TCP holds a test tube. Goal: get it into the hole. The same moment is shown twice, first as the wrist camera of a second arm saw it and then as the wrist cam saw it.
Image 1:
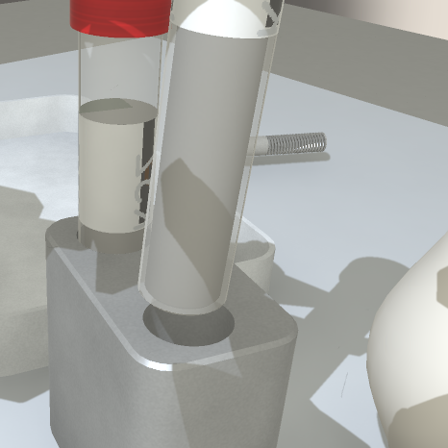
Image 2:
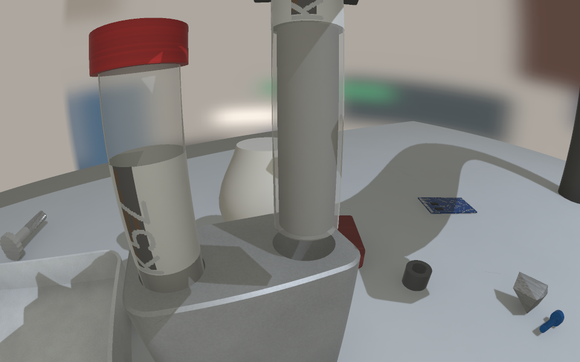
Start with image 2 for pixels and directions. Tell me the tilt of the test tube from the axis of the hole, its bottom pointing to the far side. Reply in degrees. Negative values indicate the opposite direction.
-4
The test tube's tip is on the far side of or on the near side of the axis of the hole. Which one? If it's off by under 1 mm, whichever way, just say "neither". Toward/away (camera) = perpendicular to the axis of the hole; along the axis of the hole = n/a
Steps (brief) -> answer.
Image 2: bottom at (306,226), hole at (304,241)
Image 1: bottom at (181,293), hole at (188,319)
Let g be the gap along the axis, d the offset away from image 2's camera, and s the offset to the right in image 2
s ≈ 0.6 mm
In image 2 it looks 5.1 mm out along the axis: 0.83 g + 0.56 d = 5.1
In image 1 it looks -2.2 mm across the axis (right is positive): 1.0 d + 0.06 s = -2.2
Solving: g = 7.7 mm, d = -2.2 mm
Final answer: near side
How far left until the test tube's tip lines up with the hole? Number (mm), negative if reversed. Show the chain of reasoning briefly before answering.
Bottom at (306,226), hole at (304,241)
Gap along the axis ≈ 7.7 mm
Pushed straight in, it lands at (305,245)
Its miss has a component of 1.6 px right
Scale that way ≈ 2.84 px/mm
Offset = 1.6 / 2.84 = 0.6 mm
Final answer: 0.6
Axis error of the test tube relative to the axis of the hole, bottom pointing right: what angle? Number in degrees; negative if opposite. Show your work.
Bottom at (306,226)
50 mm back along its center line: (307,70)
If it were straight, that would be at (310,69)
The difference has a component of 2.9 px left
At about 3.49 px/mm, that's 2.9 / 3.49 = 0.8 mm
Its back end leans asin(0.8 / 50) = 1° that way, so its bottom points right
Final answer: 1
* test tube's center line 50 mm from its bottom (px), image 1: (213,87)
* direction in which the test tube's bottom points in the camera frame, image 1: [-0.09, 0.85, 0.51]
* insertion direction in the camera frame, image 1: [-0.03, 0.85, 0.52]
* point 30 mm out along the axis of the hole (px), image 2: (306,160)
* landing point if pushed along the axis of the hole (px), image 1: (179,319)
